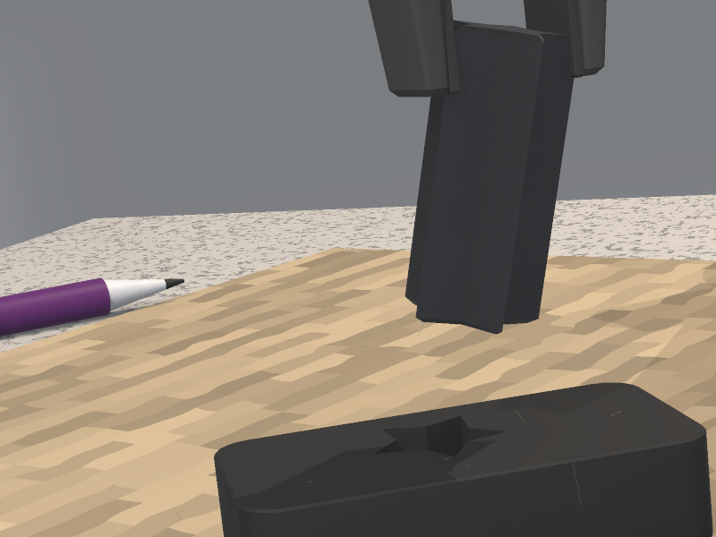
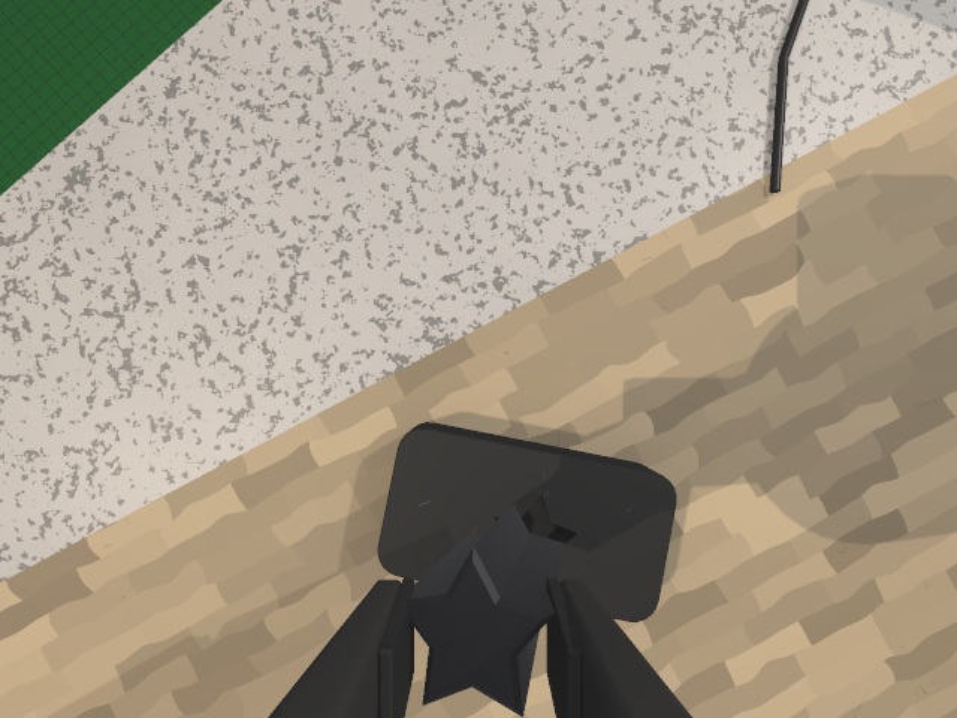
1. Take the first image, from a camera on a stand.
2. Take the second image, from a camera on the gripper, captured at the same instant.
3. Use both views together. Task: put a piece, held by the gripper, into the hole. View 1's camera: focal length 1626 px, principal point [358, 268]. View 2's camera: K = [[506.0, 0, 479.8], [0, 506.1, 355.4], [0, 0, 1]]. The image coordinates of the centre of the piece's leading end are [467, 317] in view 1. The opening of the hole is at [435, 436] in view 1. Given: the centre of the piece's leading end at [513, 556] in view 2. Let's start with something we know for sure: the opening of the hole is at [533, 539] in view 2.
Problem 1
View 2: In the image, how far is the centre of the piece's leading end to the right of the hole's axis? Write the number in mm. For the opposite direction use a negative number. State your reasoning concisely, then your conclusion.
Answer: Tip at [513, 556], hole at [533, 539]
Gap along the axis ≈ 22.9 mm
Pushed straight in, it lands at [508, 529]
Its miss has a component of 21.4 px to the left
Scale that way ≈ 3.22 px/mm
Offset = 21.4 / 3.22 = 6.6 mm
Answer: -6.6

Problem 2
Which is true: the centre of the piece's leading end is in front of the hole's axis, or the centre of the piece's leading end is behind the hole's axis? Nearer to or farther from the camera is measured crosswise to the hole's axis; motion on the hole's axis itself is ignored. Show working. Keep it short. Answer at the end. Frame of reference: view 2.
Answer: View 2: tip at [513, 556], hole at [533, 539]
View 1: tip at [467, 317], hole at [435, 436]
Let g be the gap along the axis, d the offset away from view 2's camera, and s the offset to the right in view 2
s ≈ -6.6 mm
In view 2 it looks 2.4 mm out along the axis: 0.32 g + 0.94 d + 0.06 s = 2.4
In view 1 it looks 22.1 mm out along the axis: 0.96 g + 0.22 d - 0.18 s = 22.1
Solving: g = 22.9 mm, d = -4.8 mm
Answer: in front

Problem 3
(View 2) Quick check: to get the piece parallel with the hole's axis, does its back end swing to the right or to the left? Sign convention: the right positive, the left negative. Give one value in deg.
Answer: +9

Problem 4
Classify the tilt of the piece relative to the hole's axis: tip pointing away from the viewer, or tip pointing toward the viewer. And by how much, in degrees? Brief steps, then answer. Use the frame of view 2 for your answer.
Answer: Tip at [513, 556]
50 mm back along its center line: [477, 626]
If it were straight, that would be at [535, 664]
The difference has a component of 48.6 px toward the viewer
At about 6.05 px/mm, that's 48.6 / 6.05 = 8.0 mm
Its back end leans asin(8.0 / 50) = 9° that way, so its tip points away from the viewer
Answer: 9° away

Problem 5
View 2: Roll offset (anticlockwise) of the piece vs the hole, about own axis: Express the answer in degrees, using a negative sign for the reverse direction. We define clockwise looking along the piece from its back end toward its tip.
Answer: +11

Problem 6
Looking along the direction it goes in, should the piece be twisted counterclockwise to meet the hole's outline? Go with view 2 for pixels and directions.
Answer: No.
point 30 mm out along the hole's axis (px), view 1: [420, 285]
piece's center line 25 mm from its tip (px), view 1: [484, 189]
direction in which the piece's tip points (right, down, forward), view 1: [-0.12, 0.97, 0.21]
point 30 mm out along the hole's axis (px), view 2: [546, 578]
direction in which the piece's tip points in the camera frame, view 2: [0.19, 0.15, 0.97]
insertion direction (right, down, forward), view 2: [-0.01, 0.03, 1.00]
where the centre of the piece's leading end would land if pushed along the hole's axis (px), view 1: [478, 432]
